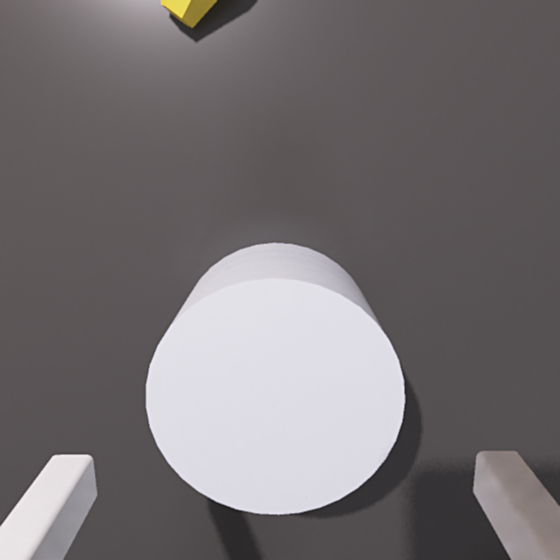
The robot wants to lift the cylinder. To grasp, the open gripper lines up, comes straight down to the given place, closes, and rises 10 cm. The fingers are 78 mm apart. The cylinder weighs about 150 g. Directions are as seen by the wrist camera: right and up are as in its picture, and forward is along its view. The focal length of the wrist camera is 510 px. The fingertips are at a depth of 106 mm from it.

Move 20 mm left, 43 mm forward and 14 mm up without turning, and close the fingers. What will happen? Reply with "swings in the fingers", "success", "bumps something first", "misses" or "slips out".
bumps something first

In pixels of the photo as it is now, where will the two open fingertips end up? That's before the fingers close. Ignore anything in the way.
(81, 370) and (347, 367)

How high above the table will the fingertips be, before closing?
28 mm

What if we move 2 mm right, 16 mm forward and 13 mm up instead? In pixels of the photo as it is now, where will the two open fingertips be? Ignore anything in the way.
(130, 394) and (456, 391)

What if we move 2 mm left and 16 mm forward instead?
(112, 449) and (440, 446)
